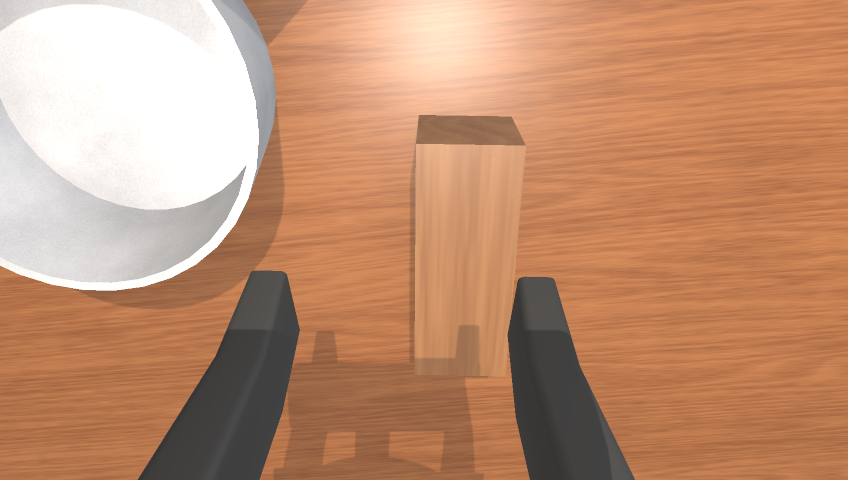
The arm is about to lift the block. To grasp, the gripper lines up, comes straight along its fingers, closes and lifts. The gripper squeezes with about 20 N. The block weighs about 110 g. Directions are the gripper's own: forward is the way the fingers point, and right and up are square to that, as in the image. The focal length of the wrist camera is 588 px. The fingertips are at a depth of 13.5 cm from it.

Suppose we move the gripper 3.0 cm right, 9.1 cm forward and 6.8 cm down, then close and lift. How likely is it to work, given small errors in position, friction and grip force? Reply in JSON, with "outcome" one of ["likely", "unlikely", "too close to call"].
{"outcome": "unlikely"}

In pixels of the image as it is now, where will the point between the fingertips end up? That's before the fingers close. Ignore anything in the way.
(487, 238)

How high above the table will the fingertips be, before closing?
3.0 cm

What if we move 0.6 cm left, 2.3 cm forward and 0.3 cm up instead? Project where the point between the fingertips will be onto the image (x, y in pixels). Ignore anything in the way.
(383, 228)

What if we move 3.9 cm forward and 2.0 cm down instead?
(409, 247)

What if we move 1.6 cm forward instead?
(405, 256)
